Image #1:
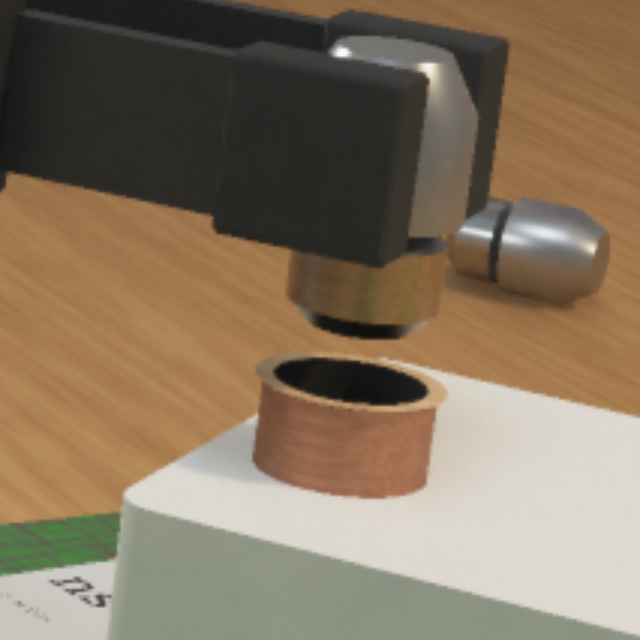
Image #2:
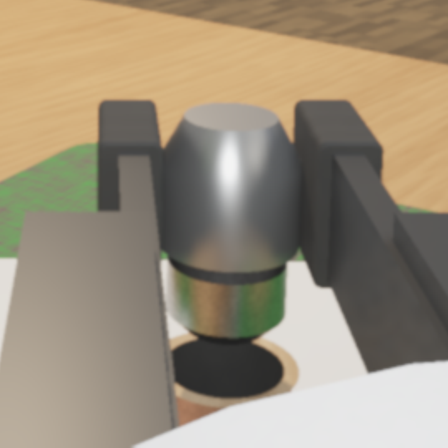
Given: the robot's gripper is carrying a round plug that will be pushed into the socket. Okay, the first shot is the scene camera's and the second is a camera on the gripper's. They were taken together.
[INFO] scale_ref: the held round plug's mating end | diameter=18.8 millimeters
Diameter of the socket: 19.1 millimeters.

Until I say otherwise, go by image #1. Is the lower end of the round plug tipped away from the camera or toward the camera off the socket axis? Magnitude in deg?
0 degrees
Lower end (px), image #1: (359, 324)
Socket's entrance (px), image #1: (351, 381)
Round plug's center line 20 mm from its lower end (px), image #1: (380, 165)
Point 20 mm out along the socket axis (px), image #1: (372, 223)
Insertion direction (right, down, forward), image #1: [-0.12, 0.97, 0.22]
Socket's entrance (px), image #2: (224, 366)
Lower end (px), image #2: (224, 324)
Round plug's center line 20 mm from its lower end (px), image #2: (228, 204)
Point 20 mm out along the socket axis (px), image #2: (226, 249)
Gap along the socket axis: 7.3 mm
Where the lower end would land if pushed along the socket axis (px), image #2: (224, 366)
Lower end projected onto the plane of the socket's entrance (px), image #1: (351, 381)
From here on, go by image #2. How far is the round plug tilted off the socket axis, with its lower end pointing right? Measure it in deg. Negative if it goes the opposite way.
0
